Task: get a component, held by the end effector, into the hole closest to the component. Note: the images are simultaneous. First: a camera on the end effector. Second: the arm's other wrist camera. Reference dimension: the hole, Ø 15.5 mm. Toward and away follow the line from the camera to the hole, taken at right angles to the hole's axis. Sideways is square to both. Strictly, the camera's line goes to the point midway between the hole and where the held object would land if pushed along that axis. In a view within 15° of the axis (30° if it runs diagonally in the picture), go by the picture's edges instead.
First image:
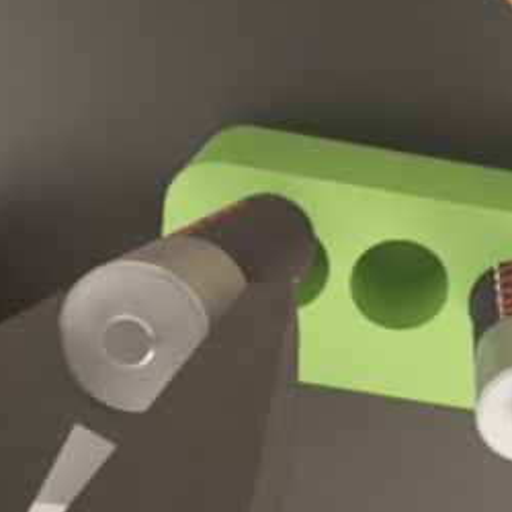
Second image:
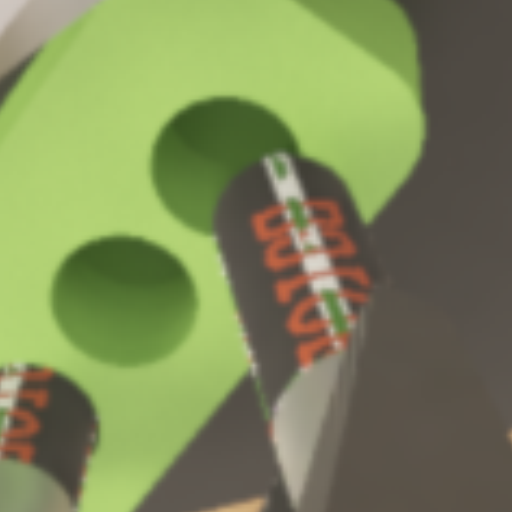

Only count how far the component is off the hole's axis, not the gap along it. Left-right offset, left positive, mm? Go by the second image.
-6.1 mm

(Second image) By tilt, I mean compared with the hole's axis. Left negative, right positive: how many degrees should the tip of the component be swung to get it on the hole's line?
12°

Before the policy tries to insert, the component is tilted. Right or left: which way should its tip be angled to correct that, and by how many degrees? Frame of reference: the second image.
Right, 12 degrees

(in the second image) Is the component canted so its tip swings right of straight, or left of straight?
Left

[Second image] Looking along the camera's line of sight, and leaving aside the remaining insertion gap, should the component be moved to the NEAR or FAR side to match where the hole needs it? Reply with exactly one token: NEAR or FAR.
NEAR

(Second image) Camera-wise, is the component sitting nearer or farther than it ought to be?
farther
